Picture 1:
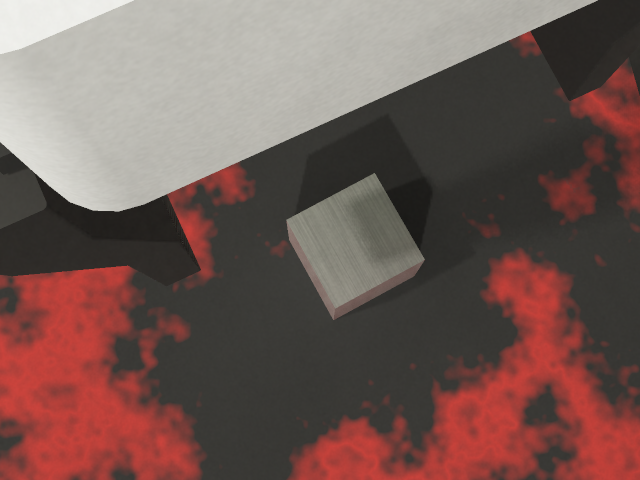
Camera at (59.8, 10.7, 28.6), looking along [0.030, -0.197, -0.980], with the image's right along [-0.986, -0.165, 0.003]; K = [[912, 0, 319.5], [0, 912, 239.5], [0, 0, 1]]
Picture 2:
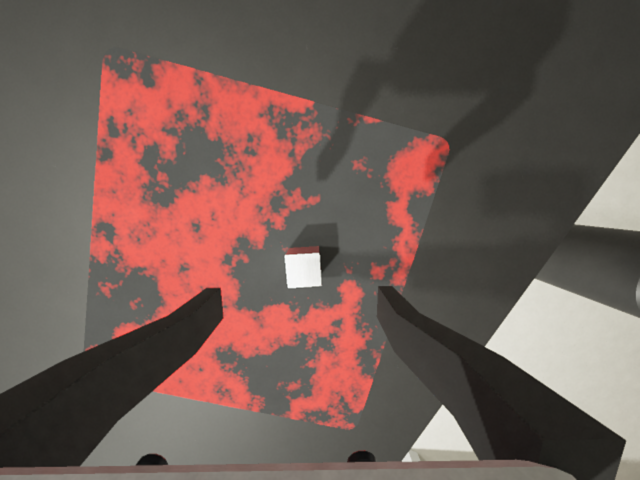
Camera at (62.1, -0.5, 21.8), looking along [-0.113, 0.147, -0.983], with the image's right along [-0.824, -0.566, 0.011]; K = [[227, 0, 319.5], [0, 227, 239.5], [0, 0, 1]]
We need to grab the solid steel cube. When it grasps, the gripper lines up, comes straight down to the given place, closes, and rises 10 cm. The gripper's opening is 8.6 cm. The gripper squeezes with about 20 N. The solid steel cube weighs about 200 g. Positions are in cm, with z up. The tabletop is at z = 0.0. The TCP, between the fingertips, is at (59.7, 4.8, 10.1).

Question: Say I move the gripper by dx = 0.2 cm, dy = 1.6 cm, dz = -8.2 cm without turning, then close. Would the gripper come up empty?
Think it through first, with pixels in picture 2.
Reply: Open fingertips: (248, 274) and (341, 273)
Their height above the table: 1.8 cm
Way in: clear.
The fingers overlap it by 1.1 cm from their tips.
Width at the pads: 2.9 cm
Once gripped, the pads press on it head-on.
Weight: about 200 g
Center of mass: (304, 265), 0.8 cm horizontally from the middle of where it's gripped
The pads can hold that.
Answer: No.

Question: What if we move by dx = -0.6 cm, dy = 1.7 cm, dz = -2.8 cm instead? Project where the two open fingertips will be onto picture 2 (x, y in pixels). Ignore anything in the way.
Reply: (235, 308) and (359, 307)

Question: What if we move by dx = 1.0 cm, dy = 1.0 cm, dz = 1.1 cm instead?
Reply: (186, 317) and (356, 316)

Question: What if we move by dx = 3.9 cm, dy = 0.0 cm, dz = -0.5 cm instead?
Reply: (164, 261) and (319, 260)

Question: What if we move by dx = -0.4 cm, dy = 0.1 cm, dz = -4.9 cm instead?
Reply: (252, 277) and (364, 276)
